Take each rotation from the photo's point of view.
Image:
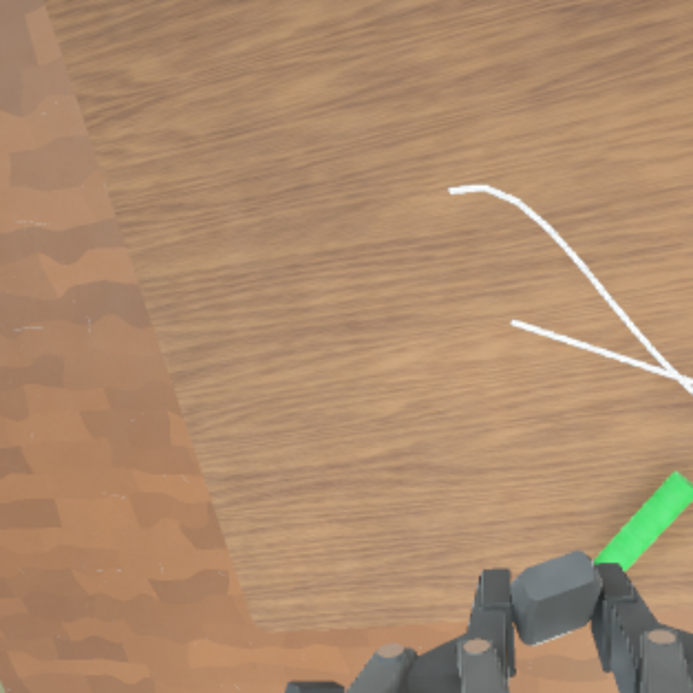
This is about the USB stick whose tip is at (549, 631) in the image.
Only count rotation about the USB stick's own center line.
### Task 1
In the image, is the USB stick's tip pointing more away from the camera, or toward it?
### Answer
away

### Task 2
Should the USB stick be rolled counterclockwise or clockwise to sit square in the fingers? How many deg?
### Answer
17° clockwise

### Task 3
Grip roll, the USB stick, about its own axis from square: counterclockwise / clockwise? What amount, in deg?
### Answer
17° counterclockwise
